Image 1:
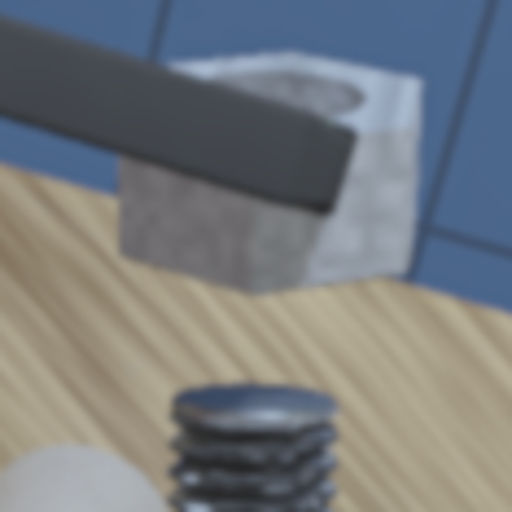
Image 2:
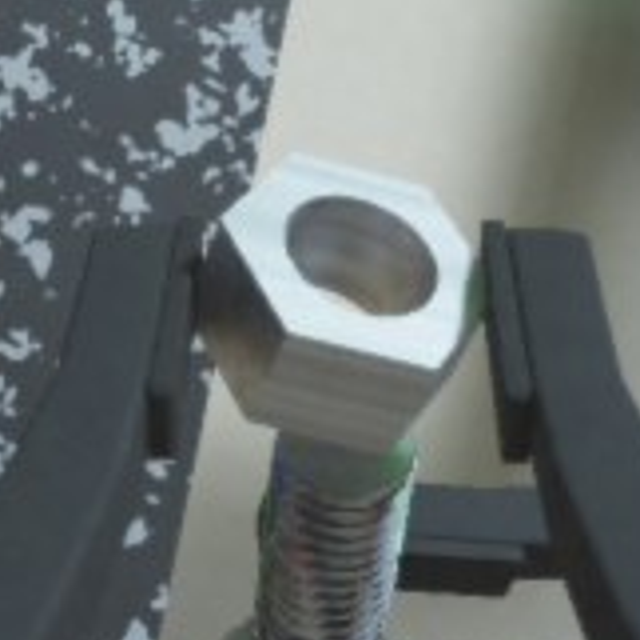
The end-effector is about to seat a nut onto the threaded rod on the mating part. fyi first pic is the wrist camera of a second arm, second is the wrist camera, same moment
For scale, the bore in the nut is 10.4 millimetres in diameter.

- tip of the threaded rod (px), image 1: [254, 397]
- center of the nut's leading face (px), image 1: [271, 239]
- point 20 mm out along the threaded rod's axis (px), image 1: [264, 38]
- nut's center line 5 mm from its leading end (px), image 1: [272, 156]
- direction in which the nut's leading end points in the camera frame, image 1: [-0.01, 0.93, 0.37]
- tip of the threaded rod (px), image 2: [346, 440]
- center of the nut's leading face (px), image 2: [317, 345]
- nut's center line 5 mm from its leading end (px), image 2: [343, 292]
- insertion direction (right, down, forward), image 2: [-0.10, 0.81, 0.58]
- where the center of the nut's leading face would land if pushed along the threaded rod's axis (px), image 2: [305, 433]
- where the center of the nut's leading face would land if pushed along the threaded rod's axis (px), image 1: [267, 388]

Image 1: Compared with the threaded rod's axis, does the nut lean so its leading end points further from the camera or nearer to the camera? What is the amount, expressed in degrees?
further, 14 degrees

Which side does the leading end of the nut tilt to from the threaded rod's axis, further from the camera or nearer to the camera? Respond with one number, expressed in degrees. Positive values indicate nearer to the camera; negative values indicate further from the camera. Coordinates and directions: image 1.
-14

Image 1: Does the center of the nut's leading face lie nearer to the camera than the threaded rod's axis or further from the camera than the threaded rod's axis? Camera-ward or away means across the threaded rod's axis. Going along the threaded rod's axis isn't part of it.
further

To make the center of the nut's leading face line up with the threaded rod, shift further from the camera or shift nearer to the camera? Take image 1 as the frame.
nearer

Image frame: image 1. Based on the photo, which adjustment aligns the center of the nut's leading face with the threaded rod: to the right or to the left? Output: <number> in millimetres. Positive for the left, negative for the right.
0.7

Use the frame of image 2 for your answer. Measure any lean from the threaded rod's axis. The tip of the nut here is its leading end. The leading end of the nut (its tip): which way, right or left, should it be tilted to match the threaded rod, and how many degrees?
Right, 14°

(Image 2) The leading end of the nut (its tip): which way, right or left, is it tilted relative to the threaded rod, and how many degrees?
Left, 14°

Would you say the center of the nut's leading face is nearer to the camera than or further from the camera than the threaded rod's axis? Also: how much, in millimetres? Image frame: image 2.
further, 0.1 mm
